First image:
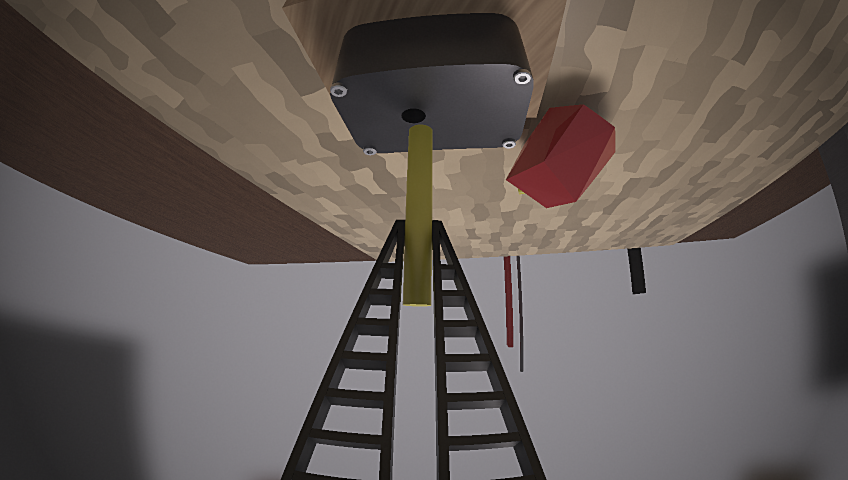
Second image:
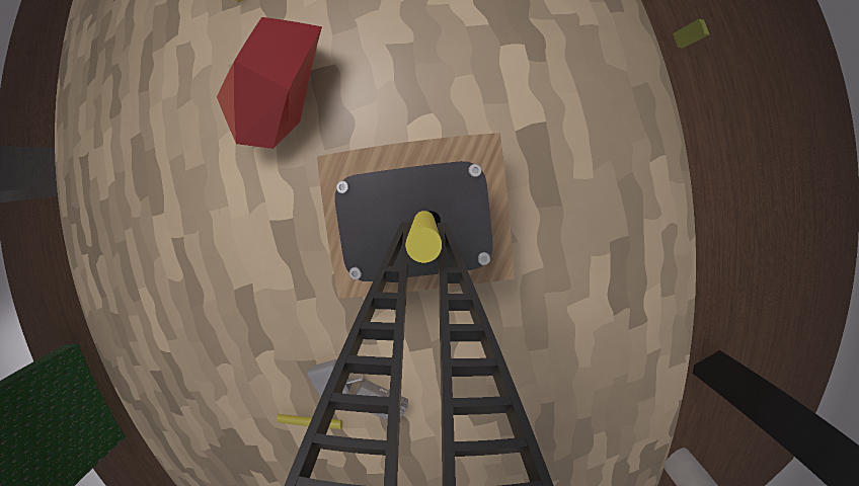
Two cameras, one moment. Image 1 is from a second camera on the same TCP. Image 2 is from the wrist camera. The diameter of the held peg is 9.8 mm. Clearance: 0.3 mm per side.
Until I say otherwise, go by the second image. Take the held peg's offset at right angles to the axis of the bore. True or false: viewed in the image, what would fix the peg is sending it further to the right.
True
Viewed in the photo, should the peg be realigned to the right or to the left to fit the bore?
Right
